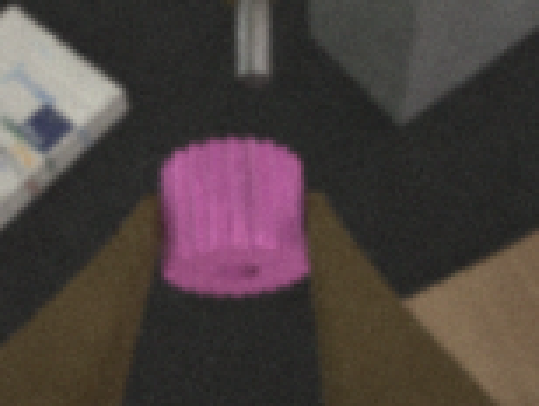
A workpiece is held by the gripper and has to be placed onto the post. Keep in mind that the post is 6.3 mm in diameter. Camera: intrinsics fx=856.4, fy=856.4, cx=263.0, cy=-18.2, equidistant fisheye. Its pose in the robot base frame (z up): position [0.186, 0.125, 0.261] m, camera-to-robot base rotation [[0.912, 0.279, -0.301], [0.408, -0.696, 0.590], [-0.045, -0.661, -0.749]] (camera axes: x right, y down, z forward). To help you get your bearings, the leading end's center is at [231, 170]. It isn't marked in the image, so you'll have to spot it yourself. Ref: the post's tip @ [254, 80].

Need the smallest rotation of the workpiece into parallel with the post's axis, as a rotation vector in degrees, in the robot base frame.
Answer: [3, 2, -3]
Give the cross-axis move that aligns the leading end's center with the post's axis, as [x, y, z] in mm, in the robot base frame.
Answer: [3.9, 1.8, -0.2]
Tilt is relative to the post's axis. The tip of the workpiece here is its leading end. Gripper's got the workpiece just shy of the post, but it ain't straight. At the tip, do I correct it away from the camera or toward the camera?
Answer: Toward
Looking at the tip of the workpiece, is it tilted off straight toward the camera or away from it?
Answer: Away
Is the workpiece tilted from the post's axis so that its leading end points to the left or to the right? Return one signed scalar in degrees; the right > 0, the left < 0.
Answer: -2
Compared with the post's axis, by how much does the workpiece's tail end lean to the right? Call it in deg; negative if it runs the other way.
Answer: 2
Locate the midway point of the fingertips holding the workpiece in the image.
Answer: [234, 206]
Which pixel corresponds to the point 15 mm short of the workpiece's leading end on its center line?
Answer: [235, 247]
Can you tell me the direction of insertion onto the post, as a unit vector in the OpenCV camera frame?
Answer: [-0.02, -0.81, 0.58]
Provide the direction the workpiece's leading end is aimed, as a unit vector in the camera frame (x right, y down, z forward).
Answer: [-0.06, -0.77, 0.63]
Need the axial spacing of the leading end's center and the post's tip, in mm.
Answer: 18.6 mm
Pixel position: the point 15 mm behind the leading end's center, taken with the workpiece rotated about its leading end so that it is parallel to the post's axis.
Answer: [232, 249]
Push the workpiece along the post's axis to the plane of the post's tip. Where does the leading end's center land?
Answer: [231, 80]
